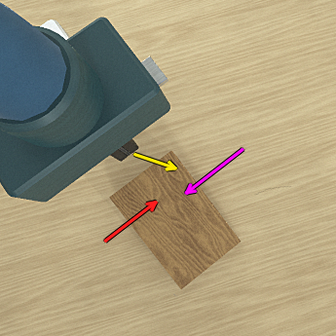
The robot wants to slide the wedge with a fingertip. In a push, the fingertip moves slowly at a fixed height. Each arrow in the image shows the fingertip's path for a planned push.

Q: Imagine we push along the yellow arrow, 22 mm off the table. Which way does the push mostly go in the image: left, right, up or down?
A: right

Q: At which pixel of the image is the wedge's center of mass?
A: (168, 208)

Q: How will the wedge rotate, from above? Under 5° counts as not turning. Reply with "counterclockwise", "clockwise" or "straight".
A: clockwise
